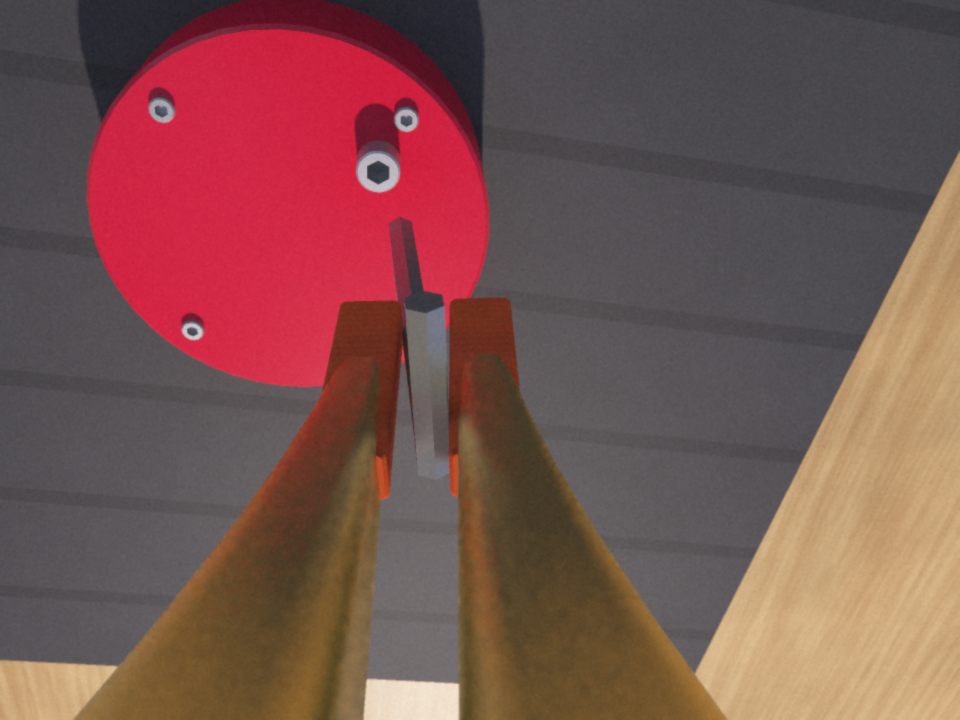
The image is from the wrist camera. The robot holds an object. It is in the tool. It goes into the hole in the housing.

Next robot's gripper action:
Tilt the object's tail end 4° to the left, pivoting on its tip. Twist it 5° clockwise, as seen from its tail end. Move the object 4.8 mm to the left and 2.4 mm toward the viewer. Then push it straight in.
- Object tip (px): (400, 227)
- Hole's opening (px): (378, 172)
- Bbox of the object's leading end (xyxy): [388, 216, 412, 239]
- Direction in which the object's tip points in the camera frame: [-0.14, -0.57, 0.81]
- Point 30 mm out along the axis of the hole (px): (374, 237)
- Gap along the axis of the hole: 20.5 mm
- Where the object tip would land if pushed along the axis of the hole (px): (400, 184)
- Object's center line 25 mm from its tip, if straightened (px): (400, 294)
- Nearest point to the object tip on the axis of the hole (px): (375, 215)
